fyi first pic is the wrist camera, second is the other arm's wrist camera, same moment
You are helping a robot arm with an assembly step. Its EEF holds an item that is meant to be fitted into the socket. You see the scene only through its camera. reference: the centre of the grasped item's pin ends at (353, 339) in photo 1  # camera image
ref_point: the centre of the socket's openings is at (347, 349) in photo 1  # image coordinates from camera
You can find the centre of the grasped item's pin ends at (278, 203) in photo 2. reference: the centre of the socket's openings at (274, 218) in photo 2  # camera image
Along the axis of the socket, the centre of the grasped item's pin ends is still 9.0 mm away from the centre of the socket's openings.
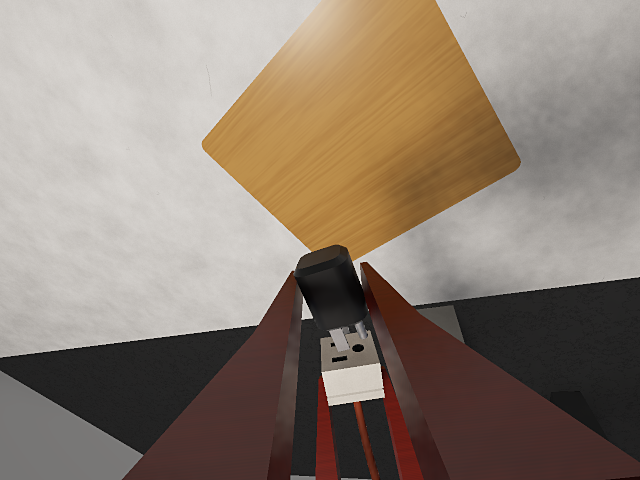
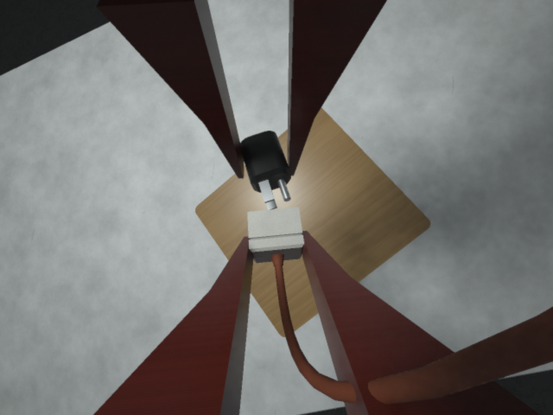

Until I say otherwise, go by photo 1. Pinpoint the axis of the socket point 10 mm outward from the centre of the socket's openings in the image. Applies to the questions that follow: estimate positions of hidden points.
(345, 334)

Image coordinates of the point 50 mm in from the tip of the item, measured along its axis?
(320, 259)

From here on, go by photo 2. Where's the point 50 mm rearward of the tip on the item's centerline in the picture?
(259, 143)

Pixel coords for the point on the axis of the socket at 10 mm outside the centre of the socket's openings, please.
(272, 205)

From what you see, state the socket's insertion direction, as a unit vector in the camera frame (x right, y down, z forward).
[0.09, 0.89, -0.44]

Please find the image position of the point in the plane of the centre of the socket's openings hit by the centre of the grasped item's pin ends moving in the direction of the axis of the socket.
(280, 215)

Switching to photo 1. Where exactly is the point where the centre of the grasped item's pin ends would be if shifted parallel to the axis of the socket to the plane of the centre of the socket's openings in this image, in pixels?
(355, 353)

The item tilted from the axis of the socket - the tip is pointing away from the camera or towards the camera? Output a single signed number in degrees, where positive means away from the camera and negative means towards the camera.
1.1

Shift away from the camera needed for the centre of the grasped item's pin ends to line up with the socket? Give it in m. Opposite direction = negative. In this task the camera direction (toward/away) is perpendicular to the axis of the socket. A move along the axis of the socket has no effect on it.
0.004

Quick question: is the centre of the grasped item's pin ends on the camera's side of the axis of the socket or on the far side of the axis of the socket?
Camera's side

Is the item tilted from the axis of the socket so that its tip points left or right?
Right

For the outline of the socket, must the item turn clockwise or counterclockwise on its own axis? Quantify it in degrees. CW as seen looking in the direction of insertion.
Counterclockwise, 6.9 degrees
